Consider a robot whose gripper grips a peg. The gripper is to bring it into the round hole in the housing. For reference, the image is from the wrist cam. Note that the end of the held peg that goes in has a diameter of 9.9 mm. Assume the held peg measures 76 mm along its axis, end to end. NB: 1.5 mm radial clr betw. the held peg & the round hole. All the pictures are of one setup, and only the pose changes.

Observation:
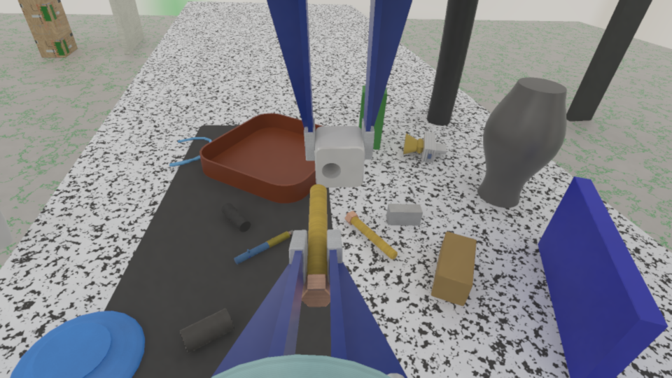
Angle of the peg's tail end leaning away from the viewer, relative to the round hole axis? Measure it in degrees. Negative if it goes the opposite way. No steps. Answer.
0.0
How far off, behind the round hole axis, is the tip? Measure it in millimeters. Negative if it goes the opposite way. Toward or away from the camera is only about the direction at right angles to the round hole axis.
-5.1
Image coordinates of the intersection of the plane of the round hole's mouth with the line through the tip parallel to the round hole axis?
(318, 164)

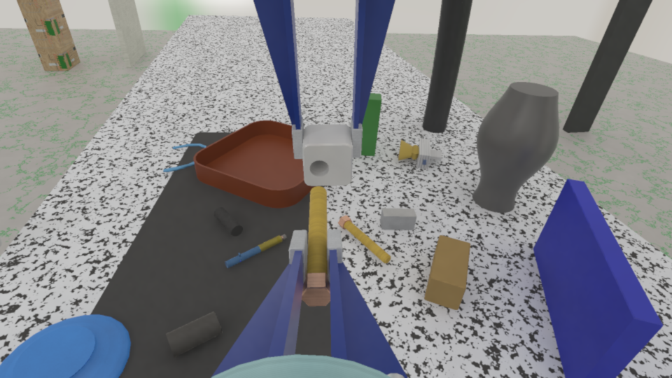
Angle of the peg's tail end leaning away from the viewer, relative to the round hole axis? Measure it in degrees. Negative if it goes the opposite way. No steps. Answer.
0.0
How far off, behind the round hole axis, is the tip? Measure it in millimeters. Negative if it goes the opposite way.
-0.4
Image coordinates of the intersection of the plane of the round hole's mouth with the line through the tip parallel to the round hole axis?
(319, 168)

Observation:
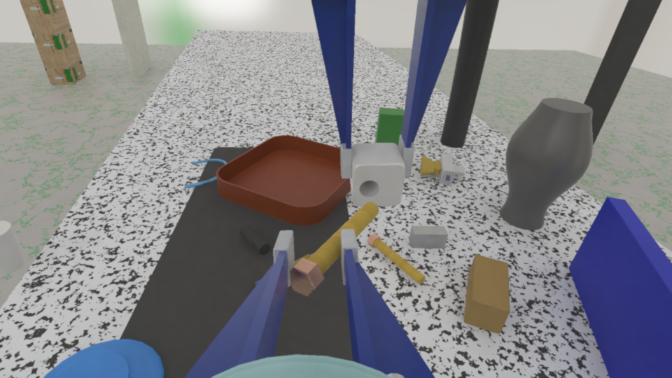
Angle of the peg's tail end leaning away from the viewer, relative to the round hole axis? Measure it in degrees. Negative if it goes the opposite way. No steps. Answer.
-15.4
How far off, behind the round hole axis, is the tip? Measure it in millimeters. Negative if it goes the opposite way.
2.0
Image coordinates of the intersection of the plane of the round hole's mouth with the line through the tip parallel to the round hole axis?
(369, 191)

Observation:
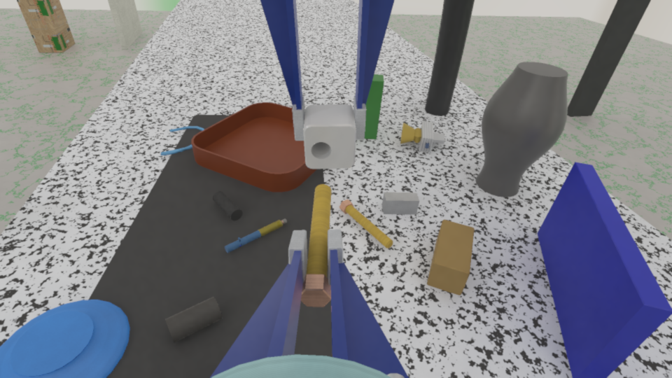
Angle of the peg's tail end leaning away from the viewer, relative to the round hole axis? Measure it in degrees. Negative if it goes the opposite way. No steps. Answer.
-0.4
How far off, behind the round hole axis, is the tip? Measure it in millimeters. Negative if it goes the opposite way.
11.1
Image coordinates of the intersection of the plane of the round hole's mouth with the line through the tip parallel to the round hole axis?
(323, 164)

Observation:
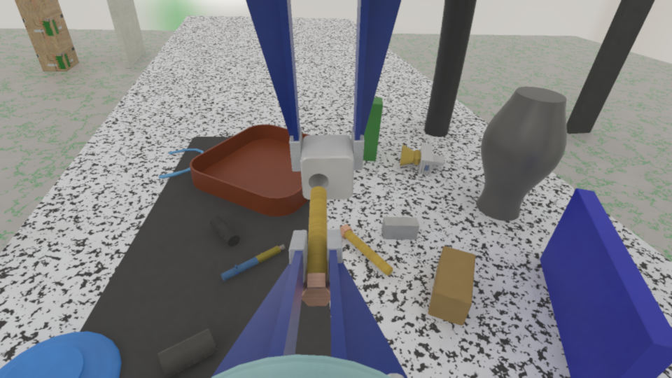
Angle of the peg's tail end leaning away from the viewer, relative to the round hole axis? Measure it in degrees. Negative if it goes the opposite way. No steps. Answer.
0.0
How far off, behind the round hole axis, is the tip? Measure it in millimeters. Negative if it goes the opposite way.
0.0
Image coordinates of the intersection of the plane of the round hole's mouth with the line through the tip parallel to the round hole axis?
(318, 182)
